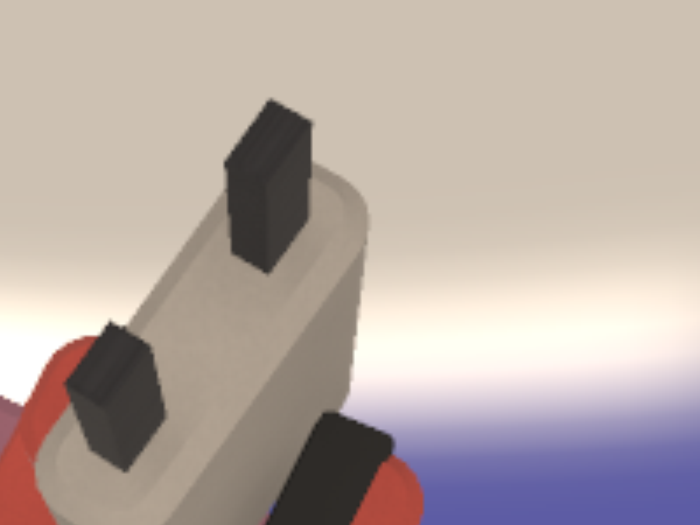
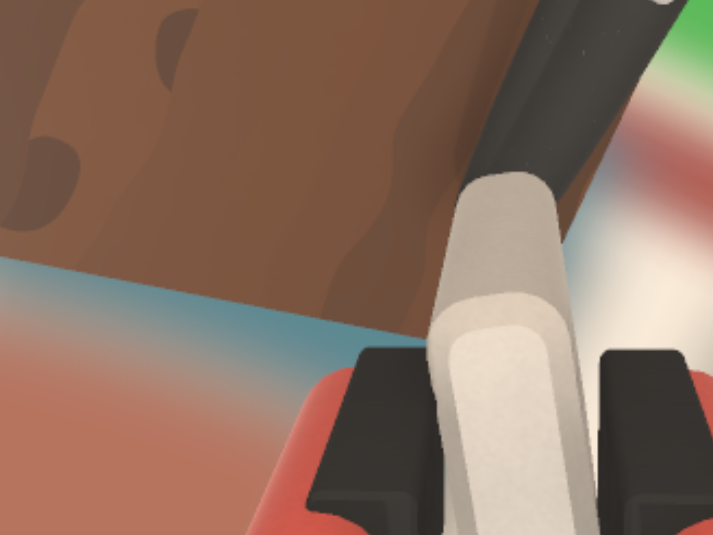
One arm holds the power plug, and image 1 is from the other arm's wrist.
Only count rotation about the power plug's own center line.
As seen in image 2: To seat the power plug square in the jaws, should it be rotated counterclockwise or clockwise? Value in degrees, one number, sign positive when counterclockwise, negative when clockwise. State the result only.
-9

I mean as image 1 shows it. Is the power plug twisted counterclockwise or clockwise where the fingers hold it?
Clockwise

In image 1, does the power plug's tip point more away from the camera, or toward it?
Toward
